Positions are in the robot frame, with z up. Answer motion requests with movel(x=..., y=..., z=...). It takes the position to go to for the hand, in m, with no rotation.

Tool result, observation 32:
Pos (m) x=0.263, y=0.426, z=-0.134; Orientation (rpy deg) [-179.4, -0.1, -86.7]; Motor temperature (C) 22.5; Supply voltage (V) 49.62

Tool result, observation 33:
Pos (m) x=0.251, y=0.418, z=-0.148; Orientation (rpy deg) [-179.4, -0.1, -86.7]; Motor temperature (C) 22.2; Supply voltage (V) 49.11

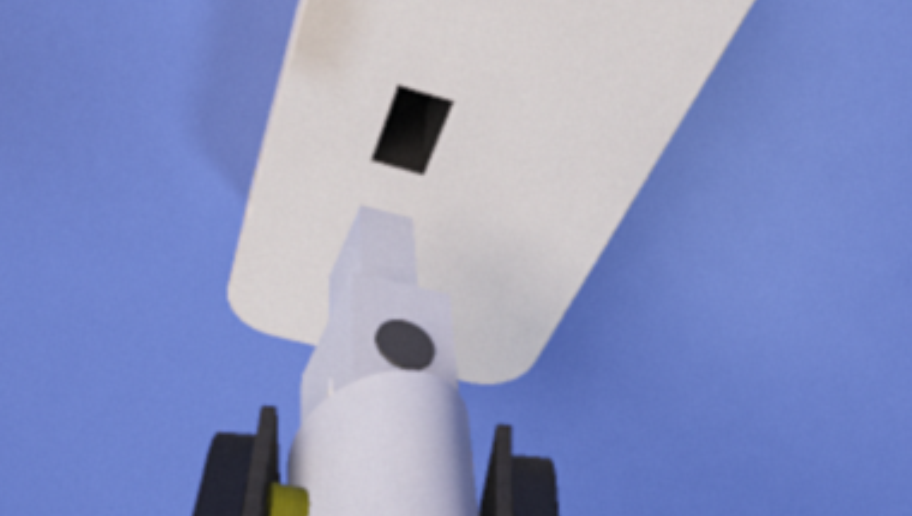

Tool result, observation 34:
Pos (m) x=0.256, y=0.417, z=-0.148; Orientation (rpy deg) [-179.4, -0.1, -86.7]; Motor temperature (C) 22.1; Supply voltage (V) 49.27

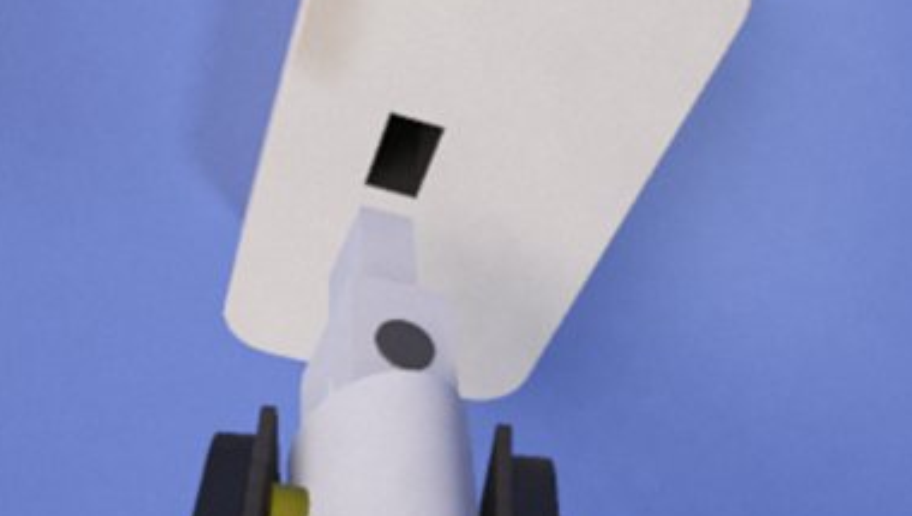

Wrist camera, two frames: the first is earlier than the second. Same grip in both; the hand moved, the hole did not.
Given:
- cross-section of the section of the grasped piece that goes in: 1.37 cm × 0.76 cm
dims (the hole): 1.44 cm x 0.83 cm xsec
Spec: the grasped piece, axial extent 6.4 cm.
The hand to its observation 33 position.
movel(x=0.251, y=0.418, z=-0.148)

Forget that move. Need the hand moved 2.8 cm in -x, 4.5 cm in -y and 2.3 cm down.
movel(x=0.228, y=0.372, z=-0.171)
